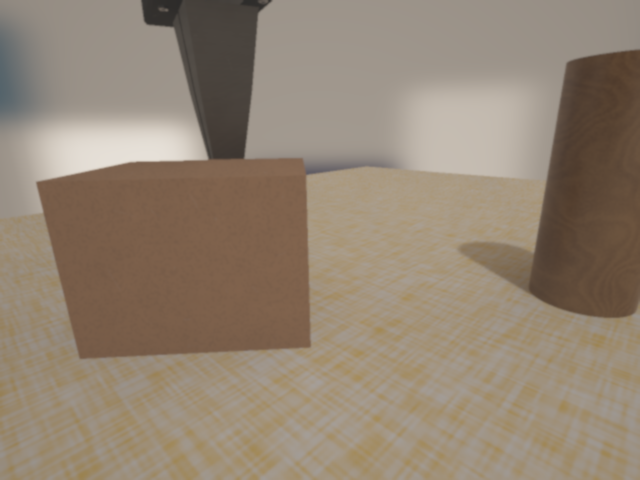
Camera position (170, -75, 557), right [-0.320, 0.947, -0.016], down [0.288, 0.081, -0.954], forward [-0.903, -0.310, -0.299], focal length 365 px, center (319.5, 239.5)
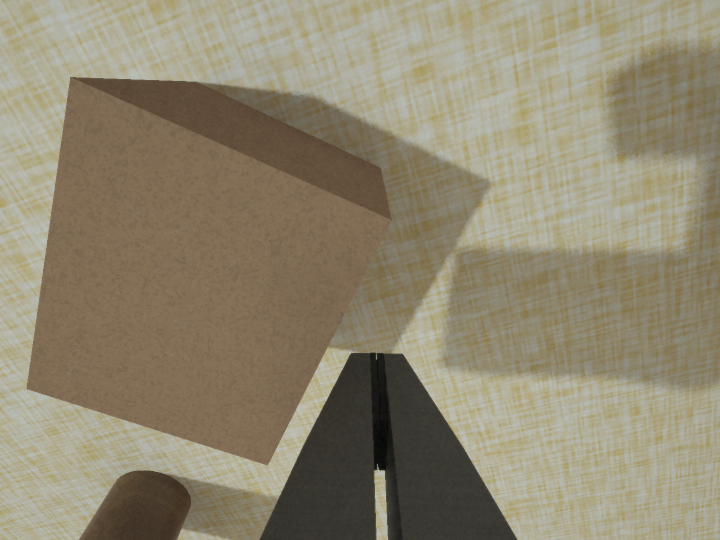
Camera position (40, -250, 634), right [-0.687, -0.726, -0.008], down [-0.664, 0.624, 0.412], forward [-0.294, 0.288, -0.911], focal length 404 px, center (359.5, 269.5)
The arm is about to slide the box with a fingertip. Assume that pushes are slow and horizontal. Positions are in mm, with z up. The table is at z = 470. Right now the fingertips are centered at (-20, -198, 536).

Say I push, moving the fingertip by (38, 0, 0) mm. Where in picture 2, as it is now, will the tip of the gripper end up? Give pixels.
(283, 293)

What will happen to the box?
It slides, and turns counterclockwise by about 20° (seen from above).

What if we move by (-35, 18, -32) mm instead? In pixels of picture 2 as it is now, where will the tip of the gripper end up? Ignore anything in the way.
(399, 398)

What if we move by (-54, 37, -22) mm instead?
(395, 464)
